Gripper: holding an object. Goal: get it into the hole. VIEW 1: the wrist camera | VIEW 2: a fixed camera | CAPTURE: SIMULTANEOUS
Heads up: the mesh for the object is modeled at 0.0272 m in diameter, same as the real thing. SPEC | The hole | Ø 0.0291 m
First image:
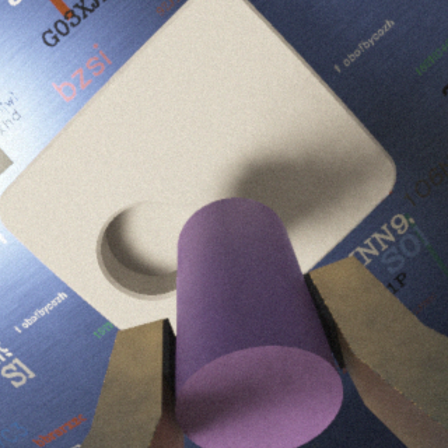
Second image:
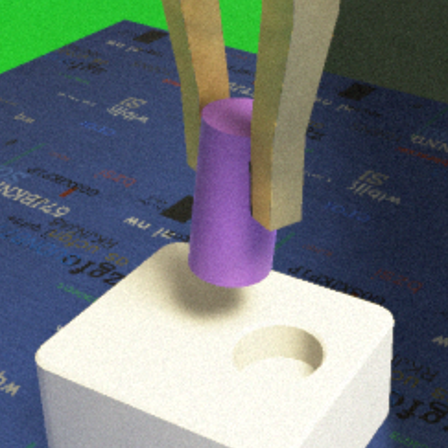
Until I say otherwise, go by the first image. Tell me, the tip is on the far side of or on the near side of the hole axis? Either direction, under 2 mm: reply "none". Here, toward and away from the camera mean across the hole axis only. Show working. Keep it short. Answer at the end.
The first image: tip at [233, 247], hole at [150, 252]
The second image: tip at [229, 263], hole at [278, 350]
Let g be the gap along the axis, d the offset away from the first image's camera, and s the offset to the right in the first image
s ≈ 21.6 mm
In the first image it looks -2.6 mm out along the axis: 0.4 g + 0.9 d - 0.16 s = -2.6
In the second image it looks 28.0 mm out along the axis: 0.78 g + 0.21 d + 0.6 s = 28.0
Solving: g = 21.6 mm, d = -8.7 mm
So: Near side
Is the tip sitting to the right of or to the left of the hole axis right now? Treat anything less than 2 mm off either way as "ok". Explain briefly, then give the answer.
Tip at [233, 247], hole at [150, 252]
Gap along the axis ≈ 21.8 mm
Pushed straight in, it lands at [224, 218]
Its miss has a component of 76.6 px right
Scale that way ≈ 3.54 px/mm
Offset = 76.6 / 3.54 = 21.6 mm
So: Right
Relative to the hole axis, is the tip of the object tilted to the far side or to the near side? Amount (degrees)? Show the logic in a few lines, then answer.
Tip at [233, 247]
50 mm back along its center line: [258, 394]
If it were straight, that would be at [267, 366]
The difference has a component of 29.0 px to the far side
At about 4.71 px/mm, that's 29.0 / 4.71 = 6.2 mm
Its back end leans asin(6.2 / 50) = 7° that way, so its tip points to the near side
So: 7° to the near side
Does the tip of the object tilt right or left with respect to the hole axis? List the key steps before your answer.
Tip at [233, 247]
50 mm back along its center line: [258, 394]
If it were straight, that would be at [267, 366]
The difference has a component of 9.2 px left
At about 6.15 px/mm, that's 9.2 / 6.15 = 1.5 mm
Its back end leans asin(1.5 / 50) = 2° that way, so its tip points right
So: Right
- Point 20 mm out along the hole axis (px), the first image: [148, 283]
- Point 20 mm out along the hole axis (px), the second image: [277, 299]
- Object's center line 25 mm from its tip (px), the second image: [237, 196]
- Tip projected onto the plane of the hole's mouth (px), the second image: [231, 317]
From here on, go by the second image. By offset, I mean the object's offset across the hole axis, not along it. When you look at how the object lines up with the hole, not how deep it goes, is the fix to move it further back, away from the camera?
No
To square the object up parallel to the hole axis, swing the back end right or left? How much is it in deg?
7° left
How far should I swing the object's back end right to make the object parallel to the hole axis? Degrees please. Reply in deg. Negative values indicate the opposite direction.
-7
